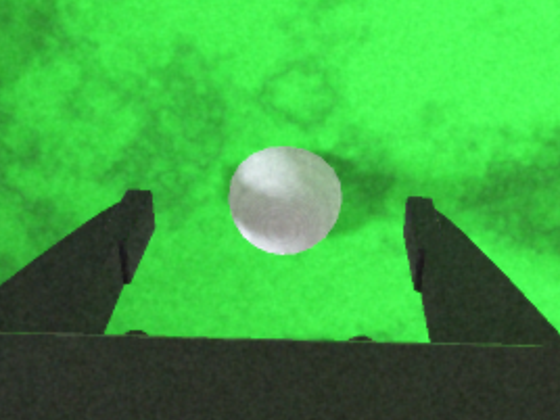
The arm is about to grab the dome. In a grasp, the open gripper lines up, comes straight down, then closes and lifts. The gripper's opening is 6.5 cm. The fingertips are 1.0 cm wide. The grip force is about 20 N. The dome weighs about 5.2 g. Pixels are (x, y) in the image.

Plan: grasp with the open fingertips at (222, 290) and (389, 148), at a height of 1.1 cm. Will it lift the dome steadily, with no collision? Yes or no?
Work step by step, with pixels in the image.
Way in: clear.
The fingers overlap it by 0.5 cm from their tips.
They meet a corner or a slope.
That's too steep for friction to hold.
Answer: No
